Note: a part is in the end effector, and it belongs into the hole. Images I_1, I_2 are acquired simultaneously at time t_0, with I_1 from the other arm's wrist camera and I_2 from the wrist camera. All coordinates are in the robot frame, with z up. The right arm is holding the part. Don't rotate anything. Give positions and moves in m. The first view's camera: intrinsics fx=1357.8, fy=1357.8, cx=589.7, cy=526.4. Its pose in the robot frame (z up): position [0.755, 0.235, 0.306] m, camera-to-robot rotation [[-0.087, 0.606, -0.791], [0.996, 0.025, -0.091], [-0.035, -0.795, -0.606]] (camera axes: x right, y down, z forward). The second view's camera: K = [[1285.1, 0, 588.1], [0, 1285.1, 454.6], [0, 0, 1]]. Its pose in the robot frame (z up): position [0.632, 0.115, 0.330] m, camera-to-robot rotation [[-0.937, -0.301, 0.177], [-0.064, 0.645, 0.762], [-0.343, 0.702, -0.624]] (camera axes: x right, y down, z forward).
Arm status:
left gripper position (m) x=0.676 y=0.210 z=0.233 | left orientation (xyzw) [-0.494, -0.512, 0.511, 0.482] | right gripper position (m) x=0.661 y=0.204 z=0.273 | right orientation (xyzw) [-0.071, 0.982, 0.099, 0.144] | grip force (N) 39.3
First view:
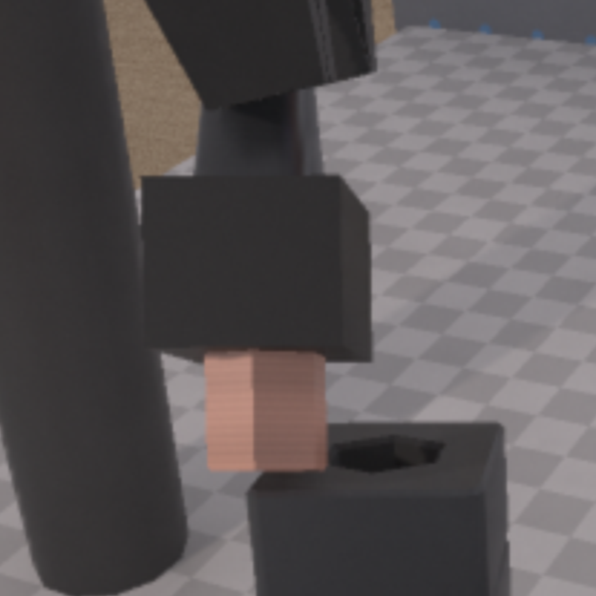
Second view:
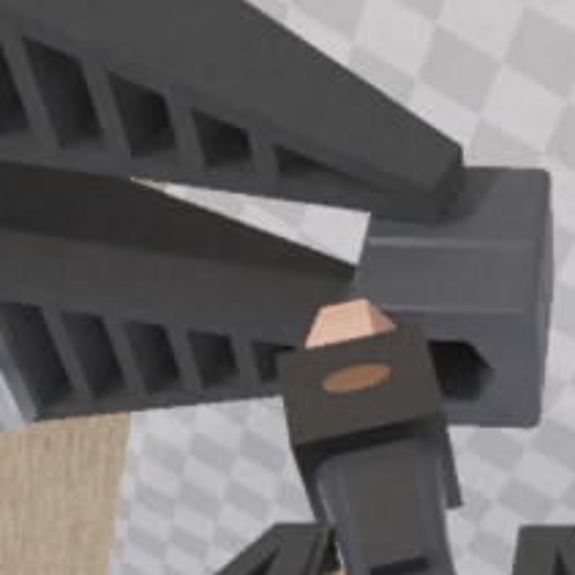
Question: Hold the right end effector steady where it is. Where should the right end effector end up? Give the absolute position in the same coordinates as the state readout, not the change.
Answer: x=0.661 y=0.204 z=0.273
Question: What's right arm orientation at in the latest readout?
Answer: [-0.071, 0.982, 0.099, 0.144]
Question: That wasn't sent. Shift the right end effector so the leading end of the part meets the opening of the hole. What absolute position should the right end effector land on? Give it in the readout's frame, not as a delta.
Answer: x=0.653 y=0.210 z=0.269
